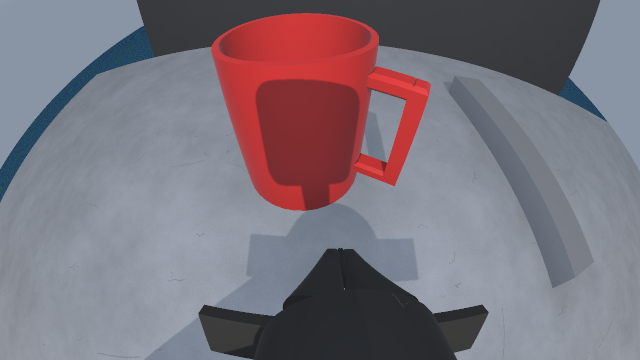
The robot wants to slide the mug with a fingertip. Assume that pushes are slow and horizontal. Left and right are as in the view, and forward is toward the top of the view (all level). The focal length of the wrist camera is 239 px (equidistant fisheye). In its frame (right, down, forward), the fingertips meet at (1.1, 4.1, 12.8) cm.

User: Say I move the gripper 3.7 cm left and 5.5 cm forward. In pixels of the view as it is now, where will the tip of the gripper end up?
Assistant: (281, 175)

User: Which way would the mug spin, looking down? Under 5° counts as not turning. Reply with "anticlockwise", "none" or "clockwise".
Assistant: clockwise
